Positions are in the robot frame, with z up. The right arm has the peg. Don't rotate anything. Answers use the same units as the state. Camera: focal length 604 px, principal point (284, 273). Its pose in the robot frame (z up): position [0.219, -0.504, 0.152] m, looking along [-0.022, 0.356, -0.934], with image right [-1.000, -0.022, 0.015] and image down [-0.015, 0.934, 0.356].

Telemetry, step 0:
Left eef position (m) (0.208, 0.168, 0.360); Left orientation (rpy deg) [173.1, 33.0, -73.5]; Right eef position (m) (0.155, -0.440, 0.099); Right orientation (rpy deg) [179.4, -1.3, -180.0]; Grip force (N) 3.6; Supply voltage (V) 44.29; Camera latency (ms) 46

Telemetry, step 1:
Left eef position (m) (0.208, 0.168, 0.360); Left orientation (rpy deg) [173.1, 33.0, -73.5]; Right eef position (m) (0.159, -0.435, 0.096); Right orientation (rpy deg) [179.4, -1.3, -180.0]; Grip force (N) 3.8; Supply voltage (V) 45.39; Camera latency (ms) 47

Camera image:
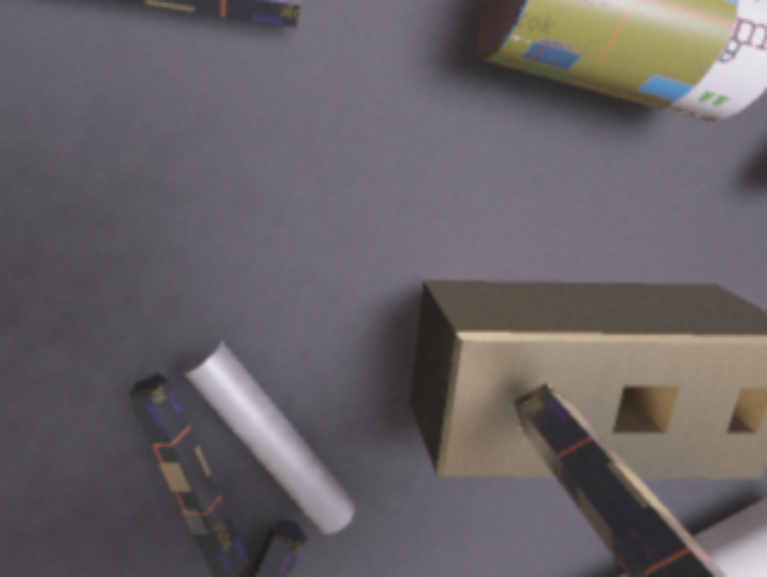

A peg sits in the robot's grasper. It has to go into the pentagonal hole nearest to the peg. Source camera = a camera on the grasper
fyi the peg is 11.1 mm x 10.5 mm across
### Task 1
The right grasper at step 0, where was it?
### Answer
(0.155, -0.440, 0.099)
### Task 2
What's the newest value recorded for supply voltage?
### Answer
45.39 V
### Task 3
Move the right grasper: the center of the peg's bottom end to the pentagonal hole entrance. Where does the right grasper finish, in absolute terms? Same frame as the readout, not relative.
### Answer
(0.156, -0.431, 0.089)
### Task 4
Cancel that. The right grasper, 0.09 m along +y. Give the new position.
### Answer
(0.159, -0.345, 0.096)
